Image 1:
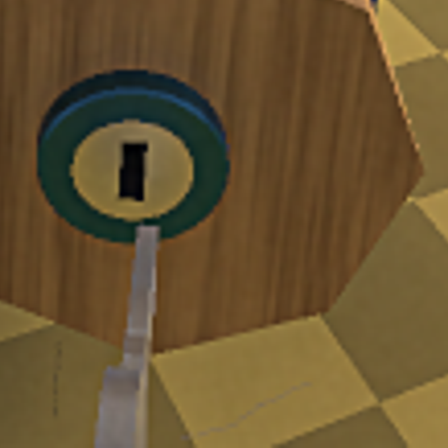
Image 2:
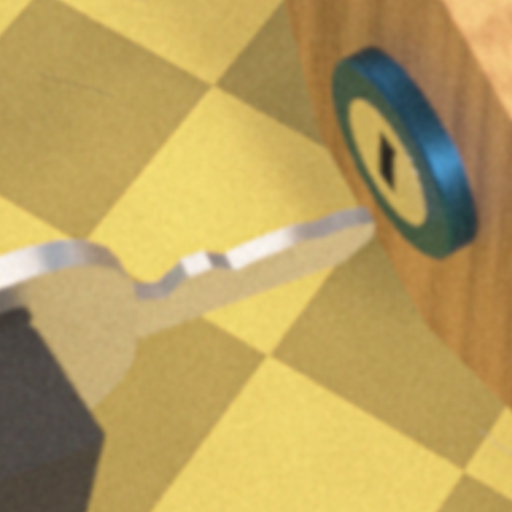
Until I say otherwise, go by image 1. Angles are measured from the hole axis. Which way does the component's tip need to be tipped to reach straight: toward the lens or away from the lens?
Toward the lens, by 6°.
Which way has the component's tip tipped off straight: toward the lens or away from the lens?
Away from the lens, by 6°.
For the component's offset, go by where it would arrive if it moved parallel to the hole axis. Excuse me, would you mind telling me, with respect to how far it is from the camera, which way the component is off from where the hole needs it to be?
Too far from the camera
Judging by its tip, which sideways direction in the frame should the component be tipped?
Left
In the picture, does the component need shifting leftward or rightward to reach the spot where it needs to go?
It needs shifting leftward.
